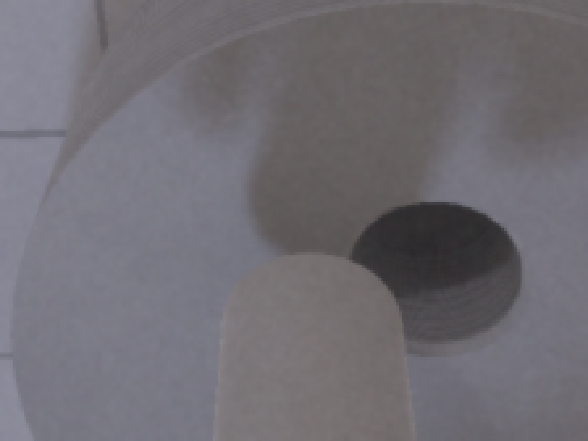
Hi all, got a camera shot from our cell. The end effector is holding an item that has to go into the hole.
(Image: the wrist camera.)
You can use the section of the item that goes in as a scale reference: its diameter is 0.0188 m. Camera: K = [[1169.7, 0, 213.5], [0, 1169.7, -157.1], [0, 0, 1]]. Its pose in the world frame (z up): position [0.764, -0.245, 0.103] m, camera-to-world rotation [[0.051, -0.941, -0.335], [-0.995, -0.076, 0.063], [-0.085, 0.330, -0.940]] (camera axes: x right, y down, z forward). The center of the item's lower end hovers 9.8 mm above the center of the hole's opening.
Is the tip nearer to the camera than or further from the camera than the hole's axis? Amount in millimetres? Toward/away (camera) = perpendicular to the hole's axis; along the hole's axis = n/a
4.3 mm nearer

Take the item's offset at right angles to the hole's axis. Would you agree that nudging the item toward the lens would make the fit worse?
Yes

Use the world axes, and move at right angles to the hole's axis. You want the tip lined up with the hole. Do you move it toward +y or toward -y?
-y

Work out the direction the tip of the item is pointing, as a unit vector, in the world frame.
[0.01, 0.02, -1.00]

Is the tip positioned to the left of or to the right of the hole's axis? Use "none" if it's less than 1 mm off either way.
Left

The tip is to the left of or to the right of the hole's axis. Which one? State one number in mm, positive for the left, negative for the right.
13.8

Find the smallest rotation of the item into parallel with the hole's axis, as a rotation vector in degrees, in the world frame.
[-1, 0, 0]

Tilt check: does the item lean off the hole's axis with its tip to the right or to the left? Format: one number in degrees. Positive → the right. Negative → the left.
-1
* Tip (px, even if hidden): (311, 312)
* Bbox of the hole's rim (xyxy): [348, 208, 523, 349]
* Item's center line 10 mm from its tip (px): (313, 385)
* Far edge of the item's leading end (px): (316, 367)
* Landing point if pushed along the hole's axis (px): (312, 252)
